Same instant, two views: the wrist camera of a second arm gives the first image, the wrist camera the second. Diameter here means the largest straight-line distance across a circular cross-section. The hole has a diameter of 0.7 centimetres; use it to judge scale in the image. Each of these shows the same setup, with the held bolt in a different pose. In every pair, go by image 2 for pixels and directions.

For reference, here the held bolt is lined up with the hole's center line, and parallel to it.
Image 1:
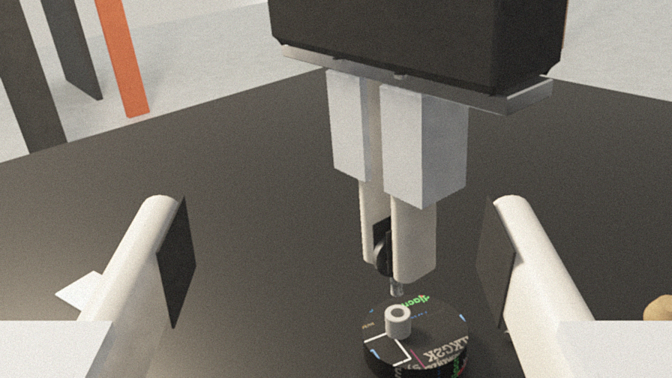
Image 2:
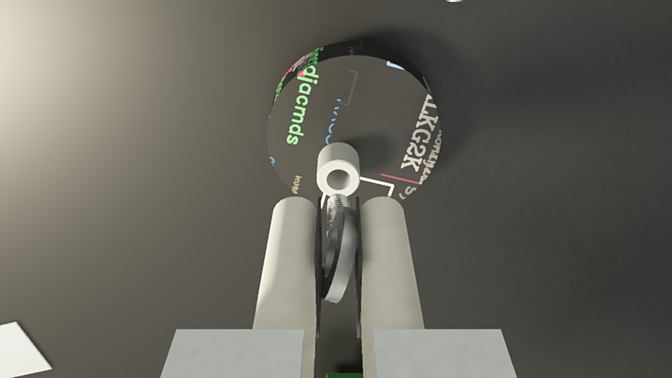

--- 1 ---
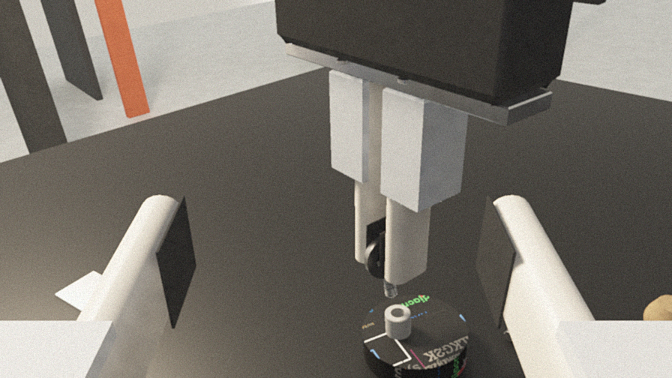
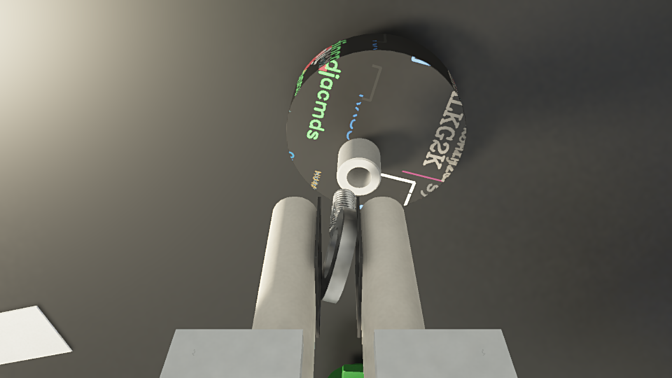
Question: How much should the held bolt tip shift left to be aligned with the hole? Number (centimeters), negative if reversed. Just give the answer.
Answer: -0.4
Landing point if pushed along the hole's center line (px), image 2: (345, 178)
